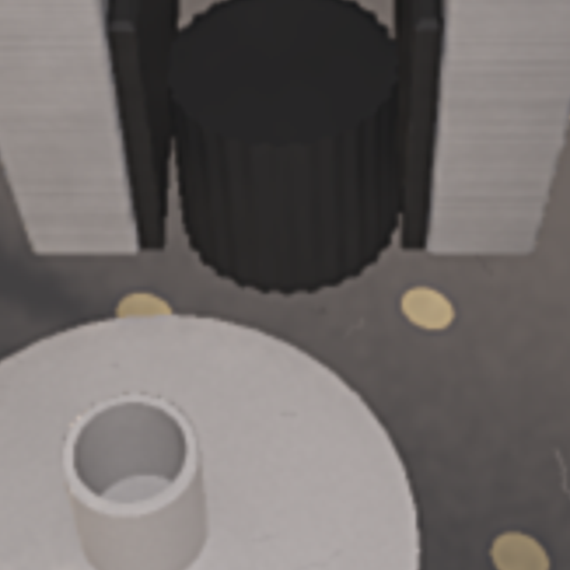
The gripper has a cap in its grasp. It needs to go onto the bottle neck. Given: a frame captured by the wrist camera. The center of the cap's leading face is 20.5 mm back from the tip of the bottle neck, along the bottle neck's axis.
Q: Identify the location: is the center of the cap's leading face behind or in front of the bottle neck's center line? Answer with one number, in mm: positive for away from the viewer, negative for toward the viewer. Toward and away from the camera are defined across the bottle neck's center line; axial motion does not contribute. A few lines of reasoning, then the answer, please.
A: Leading end at (290, 211), bottle neck at (129, 451)
Gap along the axis ≈ 20.5 mm
Pushed straight on, it lands at (296, 351)
Its miss has a component of 80.0 px away from the viewer
Scale that way ≈ 10.03 px/mm
Offset = 80.0 / 10.03 = 8.0 mm
Final answer: 8.0
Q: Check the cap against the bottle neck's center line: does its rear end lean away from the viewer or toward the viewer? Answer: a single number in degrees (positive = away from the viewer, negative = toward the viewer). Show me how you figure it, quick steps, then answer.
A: If it were straight, the cap would be seen about 37° from end-on
It's seen about 42° from end-on
Its rear end leans 42 - 37 = 5° away from the viewer, so its leading end points toward the viewer
Final answer: 5
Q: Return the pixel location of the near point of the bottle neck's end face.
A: (134, 514)
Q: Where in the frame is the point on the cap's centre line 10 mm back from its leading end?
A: (285, 121)
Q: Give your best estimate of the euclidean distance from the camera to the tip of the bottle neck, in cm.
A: 15.5 cm
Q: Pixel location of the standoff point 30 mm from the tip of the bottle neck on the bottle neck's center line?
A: (90, 243)
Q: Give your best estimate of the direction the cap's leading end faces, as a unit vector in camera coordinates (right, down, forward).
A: [0.04, 0.70, 0.72]
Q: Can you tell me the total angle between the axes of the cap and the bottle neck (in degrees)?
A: 6
